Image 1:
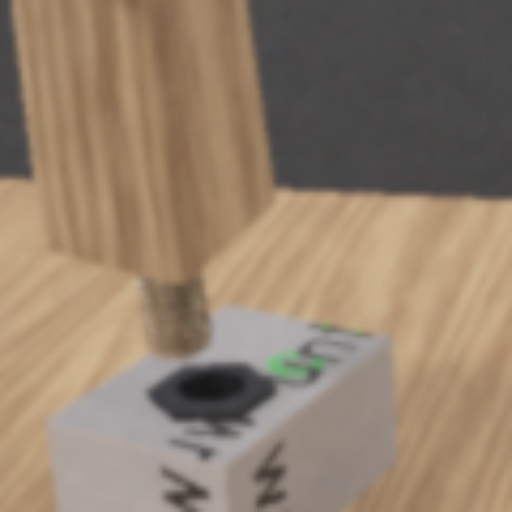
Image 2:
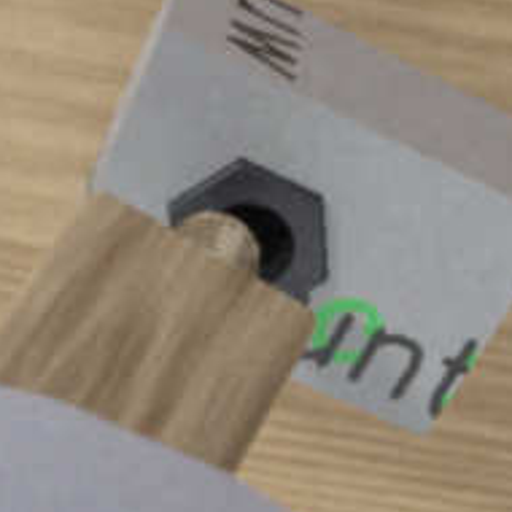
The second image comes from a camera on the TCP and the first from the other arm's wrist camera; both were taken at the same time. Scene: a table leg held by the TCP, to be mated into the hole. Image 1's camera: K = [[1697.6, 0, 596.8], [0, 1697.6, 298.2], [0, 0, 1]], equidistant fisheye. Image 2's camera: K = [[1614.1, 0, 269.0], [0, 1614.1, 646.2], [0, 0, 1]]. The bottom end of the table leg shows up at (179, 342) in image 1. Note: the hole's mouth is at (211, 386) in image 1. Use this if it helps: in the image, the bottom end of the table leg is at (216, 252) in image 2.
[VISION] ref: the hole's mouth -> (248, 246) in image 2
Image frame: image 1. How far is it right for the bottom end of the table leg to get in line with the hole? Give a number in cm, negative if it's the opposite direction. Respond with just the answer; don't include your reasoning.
0.42
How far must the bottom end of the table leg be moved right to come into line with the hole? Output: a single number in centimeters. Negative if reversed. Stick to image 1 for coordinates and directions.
0.42
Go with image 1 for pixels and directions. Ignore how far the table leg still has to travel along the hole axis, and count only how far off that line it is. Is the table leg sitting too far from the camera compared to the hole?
No
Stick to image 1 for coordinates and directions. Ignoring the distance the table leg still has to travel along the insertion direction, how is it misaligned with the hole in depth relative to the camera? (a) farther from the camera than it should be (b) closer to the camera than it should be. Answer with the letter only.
b
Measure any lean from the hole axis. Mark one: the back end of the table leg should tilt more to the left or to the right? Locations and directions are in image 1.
right
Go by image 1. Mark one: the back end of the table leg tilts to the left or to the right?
left
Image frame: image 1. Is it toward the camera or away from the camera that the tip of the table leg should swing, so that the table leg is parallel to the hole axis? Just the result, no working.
Toward
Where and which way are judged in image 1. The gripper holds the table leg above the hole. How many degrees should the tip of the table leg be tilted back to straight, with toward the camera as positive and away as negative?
+11°
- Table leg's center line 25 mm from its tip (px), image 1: (156, 195)
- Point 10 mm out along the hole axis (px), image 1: (206, 325)
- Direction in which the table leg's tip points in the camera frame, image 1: [0.00, 0.83, 0.56]
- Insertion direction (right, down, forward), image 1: [-0.02, 0.92, 0.38]
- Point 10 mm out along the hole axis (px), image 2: (241, 291)
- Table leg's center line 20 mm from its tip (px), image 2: (159, 345)
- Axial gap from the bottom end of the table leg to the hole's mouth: 0.84 cm
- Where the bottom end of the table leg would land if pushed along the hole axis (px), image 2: (223, 215)
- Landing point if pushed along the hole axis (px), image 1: (184, 394)
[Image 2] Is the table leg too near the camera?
Yes
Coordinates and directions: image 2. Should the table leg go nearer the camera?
No
